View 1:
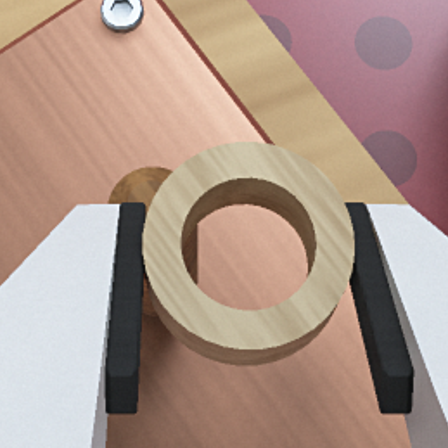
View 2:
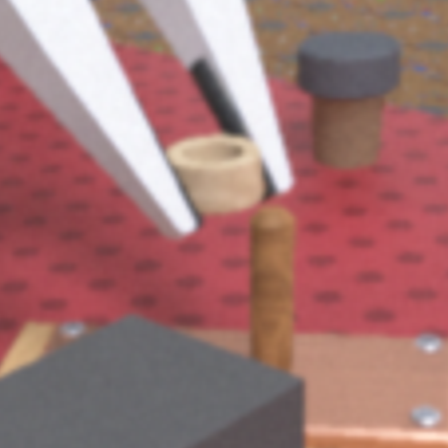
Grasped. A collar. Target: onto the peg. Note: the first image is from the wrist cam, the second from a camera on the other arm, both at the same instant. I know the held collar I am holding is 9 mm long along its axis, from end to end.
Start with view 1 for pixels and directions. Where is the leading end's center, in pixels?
x=244, y=266
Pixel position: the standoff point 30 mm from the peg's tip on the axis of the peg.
x=140, y=105
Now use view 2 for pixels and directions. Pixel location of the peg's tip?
x=271, y=210
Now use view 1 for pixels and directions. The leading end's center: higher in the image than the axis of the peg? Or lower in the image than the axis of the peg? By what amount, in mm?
6.9 mm lower
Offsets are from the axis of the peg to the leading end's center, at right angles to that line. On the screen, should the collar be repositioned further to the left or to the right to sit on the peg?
It should be repositioned further to the left.
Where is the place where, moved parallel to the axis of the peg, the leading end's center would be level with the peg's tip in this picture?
x=243, y=274
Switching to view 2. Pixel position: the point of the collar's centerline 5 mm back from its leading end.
x=214, y=172
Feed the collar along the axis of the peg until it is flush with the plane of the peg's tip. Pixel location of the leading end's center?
x=215, y=214
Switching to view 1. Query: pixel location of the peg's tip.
x=151, y=204
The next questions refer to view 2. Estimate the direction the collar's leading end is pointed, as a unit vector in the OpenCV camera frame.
[0.07, 0.86, 0.50]
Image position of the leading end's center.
x=215, y=196
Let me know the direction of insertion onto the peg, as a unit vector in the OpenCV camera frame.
[0.07, 0.87, 0.49]
